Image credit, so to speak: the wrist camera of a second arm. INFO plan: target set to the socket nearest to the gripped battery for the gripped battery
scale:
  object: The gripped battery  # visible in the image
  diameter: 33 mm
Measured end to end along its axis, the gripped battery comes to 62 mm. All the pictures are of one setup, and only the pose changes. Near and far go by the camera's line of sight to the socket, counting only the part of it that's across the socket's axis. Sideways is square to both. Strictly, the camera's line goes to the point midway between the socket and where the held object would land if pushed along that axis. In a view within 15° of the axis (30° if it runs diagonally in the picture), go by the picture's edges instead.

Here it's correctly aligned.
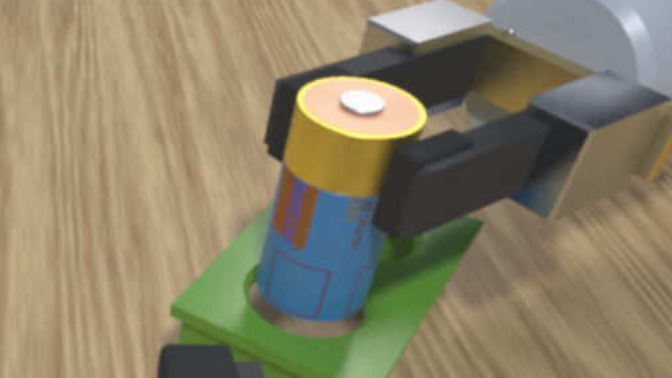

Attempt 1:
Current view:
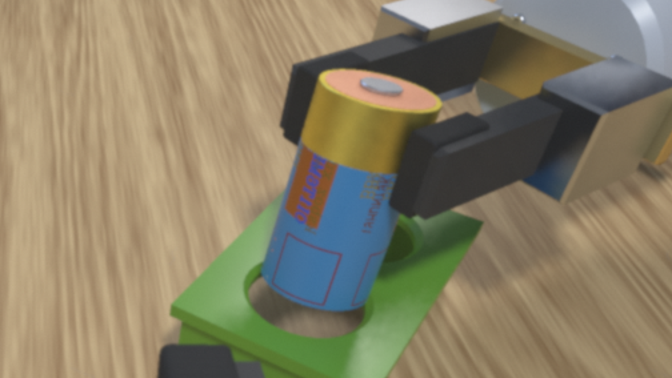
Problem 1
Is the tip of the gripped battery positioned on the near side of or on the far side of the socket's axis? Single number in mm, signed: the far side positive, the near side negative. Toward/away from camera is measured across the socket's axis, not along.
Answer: 2.1
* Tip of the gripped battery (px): [313, 282]
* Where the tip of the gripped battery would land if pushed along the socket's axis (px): [311, 291]

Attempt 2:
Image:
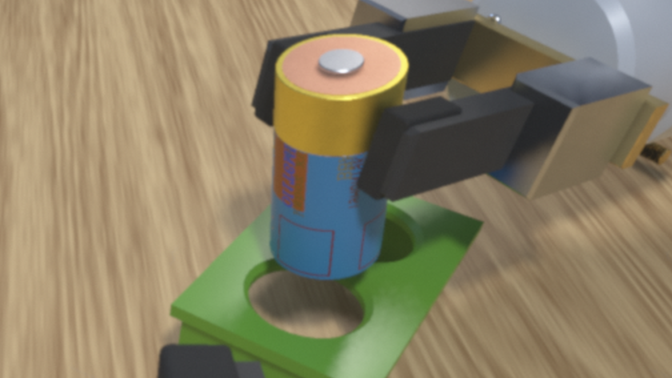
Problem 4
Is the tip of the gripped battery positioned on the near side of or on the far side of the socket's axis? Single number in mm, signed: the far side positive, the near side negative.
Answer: 11.5
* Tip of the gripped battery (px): [324, 244]
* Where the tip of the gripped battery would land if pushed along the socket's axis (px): [315, 273]

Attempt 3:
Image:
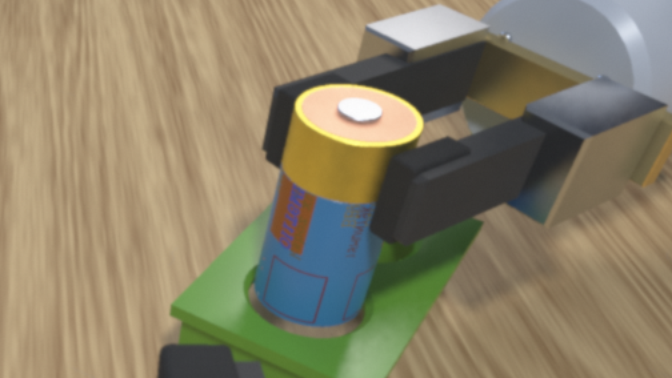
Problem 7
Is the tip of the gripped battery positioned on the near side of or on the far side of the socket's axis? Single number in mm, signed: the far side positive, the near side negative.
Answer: 0.2
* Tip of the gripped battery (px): [307, 292]
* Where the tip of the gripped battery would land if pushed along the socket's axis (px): [307, 293]

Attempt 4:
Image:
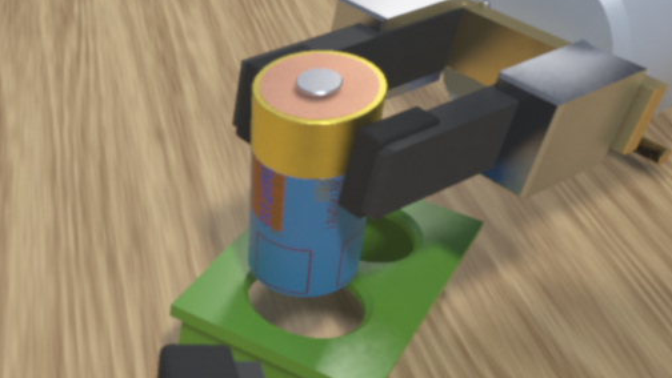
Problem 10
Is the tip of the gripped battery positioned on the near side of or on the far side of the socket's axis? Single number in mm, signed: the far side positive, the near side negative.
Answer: 3.9
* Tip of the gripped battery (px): [302, 259]
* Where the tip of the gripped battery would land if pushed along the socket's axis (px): [295, 283]

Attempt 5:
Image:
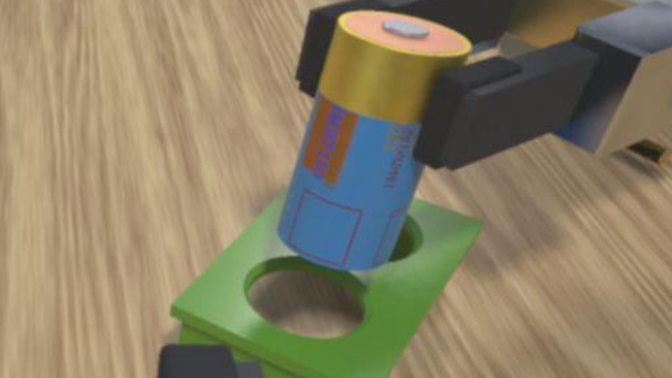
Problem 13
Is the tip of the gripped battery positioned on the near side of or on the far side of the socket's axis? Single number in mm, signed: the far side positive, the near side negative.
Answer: -0.3
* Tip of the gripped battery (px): [332, 241]
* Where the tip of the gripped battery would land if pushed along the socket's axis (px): [316, 297]

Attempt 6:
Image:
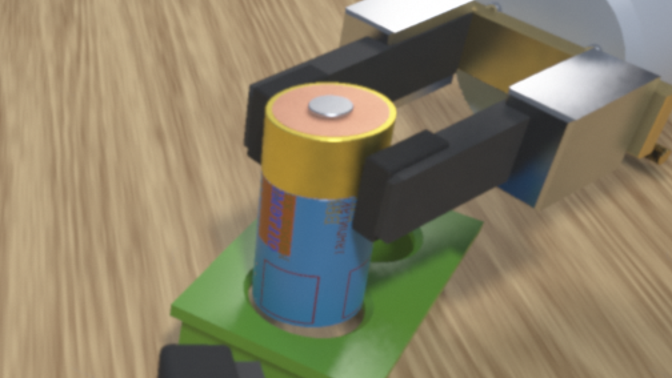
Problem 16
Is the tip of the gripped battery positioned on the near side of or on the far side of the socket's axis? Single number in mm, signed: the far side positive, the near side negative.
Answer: -2.3
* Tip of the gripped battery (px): [306, 294]
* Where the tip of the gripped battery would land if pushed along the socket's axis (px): [305, 298]

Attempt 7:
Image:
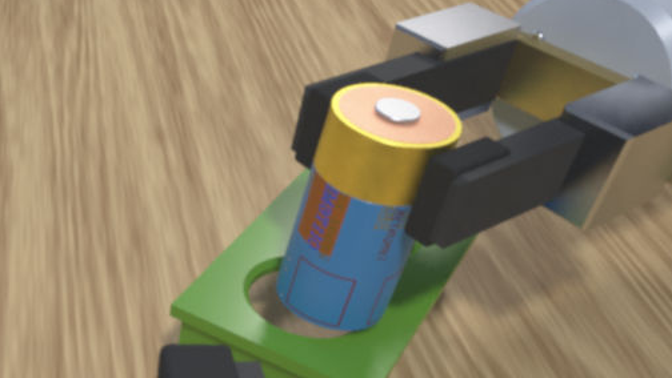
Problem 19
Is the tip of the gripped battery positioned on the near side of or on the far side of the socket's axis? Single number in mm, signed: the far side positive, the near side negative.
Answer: -1.8
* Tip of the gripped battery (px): [330, 295]
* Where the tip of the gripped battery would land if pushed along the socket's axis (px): [327, 303]
